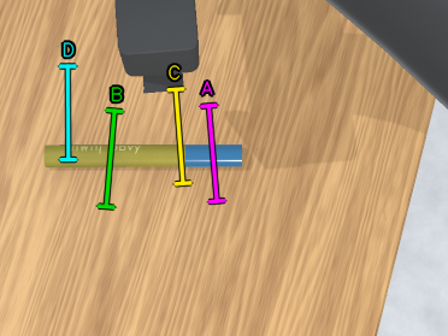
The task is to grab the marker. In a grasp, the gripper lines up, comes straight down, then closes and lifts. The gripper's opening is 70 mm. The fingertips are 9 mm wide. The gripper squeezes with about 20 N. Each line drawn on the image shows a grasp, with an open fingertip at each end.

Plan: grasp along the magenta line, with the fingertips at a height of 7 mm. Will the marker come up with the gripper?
Yes.
